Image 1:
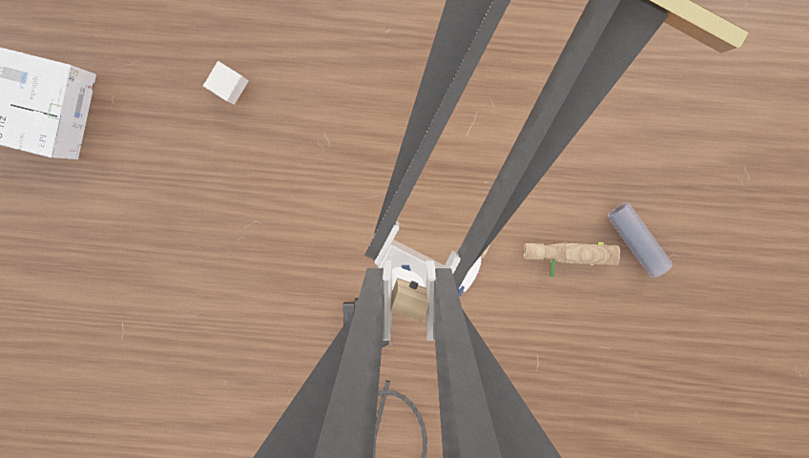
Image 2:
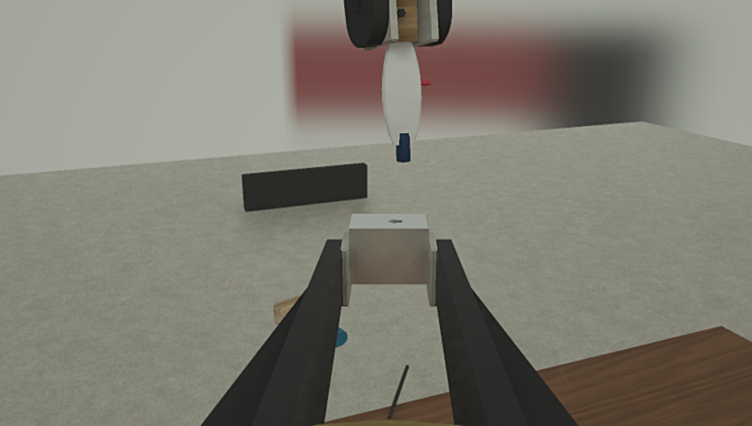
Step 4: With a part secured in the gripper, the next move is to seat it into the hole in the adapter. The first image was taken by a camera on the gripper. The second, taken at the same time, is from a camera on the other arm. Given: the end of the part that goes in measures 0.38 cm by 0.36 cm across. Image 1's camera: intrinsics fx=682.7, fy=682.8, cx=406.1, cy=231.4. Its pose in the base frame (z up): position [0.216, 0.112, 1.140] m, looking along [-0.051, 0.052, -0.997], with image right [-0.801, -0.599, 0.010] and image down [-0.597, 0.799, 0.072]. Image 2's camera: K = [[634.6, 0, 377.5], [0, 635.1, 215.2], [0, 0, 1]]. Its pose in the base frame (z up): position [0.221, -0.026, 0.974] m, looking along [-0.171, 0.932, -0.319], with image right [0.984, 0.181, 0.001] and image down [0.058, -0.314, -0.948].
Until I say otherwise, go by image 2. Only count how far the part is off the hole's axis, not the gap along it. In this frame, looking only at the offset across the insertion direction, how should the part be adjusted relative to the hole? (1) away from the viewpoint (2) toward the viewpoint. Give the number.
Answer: 1
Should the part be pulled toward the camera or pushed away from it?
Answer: pushed
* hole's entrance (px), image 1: (406,273)
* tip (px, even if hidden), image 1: (405,269)
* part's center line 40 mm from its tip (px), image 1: (409,301)
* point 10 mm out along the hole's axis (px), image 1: (406,278)
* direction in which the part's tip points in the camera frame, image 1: [-0.03, -0.14, 0.99]
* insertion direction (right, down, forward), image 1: [0.00, -0.12, 0.99]
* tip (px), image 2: (403,161)
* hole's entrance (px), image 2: (395,220)
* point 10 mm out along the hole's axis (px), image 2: (395,184)
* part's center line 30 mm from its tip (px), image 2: (400,40)
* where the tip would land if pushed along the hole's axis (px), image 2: (403,224)
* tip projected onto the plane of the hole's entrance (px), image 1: (405,260)
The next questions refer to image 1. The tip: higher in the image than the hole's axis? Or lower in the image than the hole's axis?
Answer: higher
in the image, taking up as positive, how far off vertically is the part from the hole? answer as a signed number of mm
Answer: +4 mm
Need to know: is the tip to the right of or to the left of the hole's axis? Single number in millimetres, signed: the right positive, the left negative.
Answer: 0
